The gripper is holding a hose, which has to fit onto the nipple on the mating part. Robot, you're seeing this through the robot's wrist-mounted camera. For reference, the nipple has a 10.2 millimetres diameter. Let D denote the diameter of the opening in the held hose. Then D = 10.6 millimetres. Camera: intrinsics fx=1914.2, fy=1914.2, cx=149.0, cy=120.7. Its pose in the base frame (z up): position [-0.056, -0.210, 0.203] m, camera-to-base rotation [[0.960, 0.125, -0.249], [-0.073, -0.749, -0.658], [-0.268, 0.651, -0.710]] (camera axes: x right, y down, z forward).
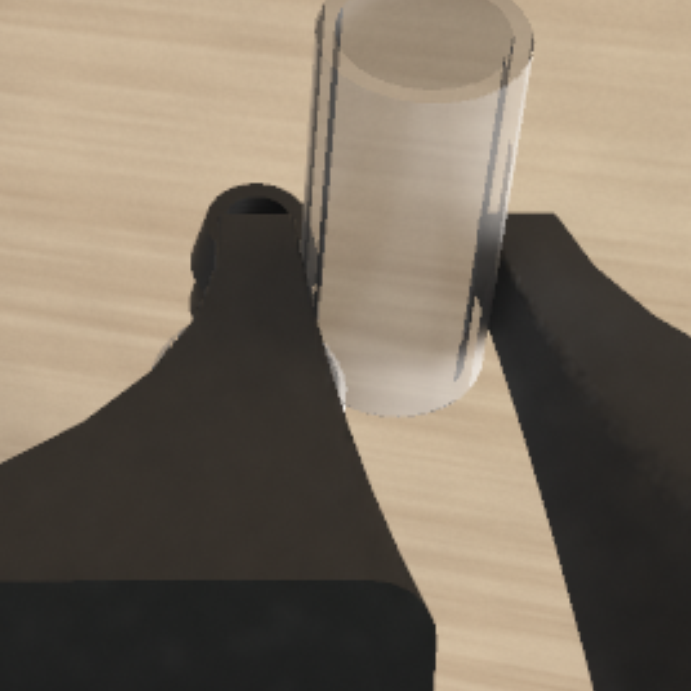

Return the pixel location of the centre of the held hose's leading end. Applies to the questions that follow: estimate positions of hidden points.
[388, 347]

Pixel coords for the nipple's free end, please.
[257, 221]

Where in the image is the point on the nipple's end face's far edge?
[262, 183]

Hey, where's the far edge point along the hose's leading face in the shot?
[392, 280]

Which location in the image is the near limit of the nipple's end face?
[252, 259]

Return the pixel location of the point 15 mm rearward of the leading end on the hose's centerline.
[406, 188]

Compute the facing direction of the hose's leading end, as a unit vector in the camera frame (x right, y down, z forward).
[0.00, 0.75, 0.66]

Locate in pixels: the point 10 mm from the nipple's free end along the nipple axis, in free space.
[263, 129]

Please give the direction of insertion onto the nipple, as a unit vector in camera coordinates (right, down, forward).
[0.00, 0.71, 0.71]

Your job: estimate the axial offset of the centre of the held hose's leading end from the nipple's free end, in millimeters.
5.1

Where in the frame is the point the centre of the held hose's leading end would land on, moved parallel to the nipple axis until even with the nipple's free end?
[381, 392]

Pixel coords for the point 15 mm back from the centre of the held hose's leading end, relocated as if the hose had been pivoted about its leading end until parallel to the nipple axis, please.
[409, 199]

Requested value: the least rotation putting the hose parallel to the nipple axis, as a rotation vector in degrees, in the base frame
[4, 0, -1]

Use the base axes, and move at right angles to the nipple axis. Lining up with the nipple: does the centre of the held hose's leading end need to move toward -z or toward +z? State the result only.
-z

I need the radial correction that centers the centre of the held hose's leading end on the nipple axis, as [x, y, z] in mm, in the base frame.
[-12.1, 1.6, -13.5]

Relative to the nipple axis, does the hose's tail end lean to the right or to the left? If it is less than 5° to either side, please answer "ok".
ok

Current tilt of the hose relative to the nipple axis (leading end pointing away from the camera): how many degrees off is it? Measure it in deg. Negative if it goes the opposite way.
-4

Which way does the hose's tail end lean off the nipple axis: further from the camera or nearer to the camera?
further

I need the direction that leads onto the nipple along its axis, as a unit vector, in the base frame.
[-0.09, -1.00, -0.04]

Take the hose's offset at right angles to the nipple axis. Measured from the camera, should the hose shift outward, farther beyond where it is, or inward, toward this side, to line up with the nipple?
Outward

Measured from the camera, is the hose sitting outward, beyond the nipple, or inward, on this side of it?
Inward

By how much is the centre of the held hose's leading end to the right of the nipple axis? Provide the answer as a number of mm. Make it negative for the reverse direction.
+10.3

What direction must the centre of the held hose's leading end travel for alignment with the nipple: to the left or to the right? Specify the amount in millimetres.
10.3 mm left
